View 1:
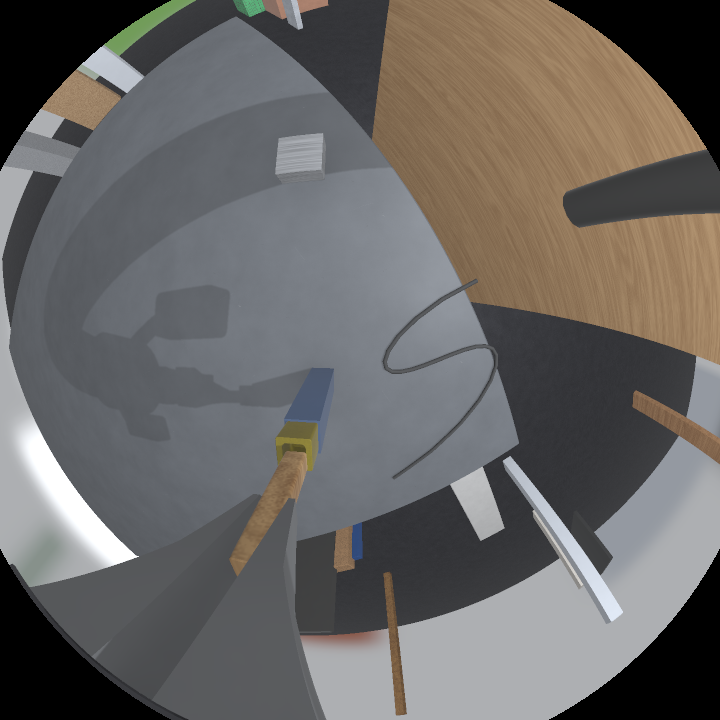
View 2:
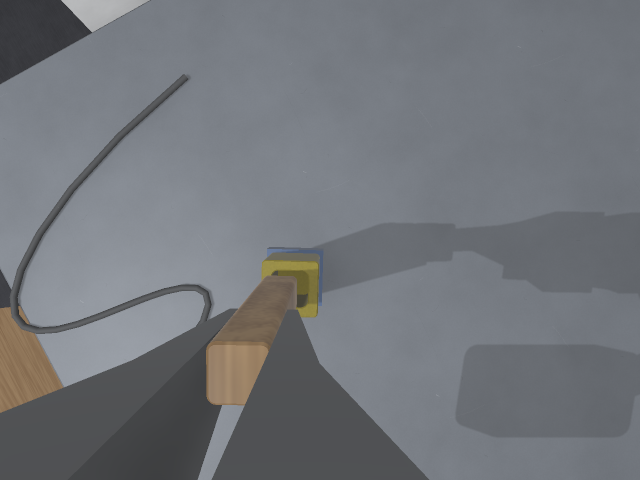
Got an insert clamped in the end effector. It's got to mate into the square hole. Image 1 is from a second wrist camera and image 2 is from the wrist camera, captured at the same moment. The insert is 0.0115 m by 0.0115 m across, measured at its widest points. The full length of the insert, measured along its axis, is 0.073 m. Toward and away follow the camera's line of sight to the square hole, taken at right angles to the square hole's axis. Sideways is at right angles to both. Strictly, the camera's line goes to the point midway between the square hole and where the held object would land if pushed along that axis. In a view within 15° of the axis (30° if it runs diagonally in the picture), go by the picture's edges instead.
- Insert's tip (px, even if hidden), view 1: (296, 460)
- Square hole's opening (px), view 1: (293, 454)
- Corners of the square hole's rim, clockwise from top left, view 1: (281, 443), (304, 445), (306, 465), (283, 463)
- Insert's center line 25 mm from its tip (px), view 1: (284, 487)
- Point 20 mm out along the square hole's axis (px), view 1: (284, 473)
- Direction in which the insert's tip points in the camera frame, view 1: [-0.02, -0.12, 0.99]
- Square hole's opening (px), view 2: (289, 289)
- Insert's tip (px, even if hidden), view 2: (280, 292)
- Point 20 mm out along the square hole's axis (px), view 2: (284, 301)
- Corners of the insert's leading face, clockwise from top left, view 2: (264, 276), (295, 277), (295, 307), (264, 307)
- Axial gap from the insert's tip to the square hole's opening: 6.2 mm
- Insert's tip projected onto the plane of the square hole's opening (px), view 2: (281, 288)
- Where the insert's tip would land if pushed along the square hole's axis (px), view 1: (298, 455)
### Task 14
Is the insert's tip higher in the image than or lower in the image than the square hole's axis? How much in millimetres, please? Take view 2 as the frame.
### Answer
0.1 mm higher
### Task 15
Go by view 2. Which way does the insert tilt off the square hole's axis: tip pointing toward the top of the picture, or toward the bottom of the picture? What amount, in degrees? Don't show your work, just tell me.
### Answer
0 degrees
